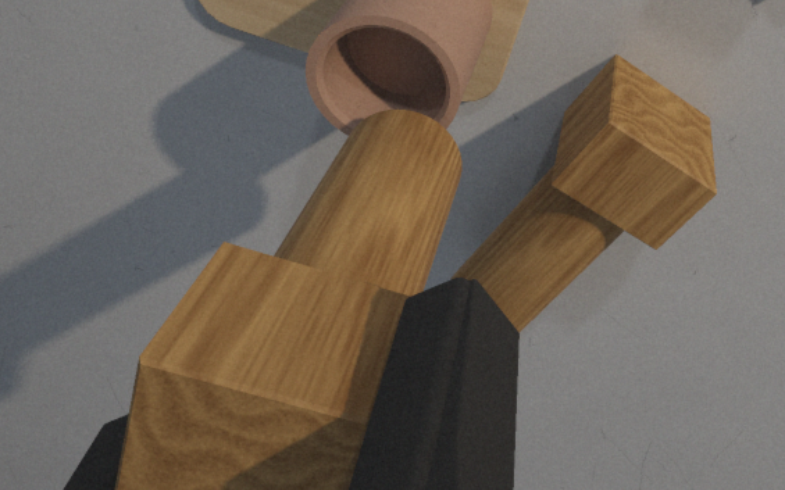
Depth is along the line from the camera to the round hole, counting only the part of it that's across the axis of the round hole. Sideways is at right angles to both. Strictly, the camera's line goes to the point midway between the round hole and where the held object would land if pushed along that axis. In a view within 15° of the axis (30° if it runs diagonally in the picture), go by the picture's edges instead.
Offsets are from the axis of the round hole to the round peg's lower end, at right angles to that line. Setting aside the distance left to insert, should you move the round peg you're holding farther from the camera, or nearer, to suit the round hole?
Nearer

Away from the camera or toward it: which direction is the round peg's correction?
Toward the camera.

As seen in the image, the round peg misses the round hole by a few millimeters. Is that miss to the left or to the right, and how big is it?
To the right, 10 mm

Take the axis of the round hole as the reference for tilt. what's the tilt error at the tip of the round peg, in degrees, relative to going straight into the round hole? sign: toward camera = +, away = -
-7°

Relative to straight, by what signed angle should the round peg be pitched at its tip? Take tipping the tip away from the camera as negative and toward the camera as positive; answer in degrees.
+7°

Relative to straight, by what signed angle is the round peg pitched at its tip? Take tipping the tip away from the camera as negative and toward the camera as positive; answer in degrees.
-7°
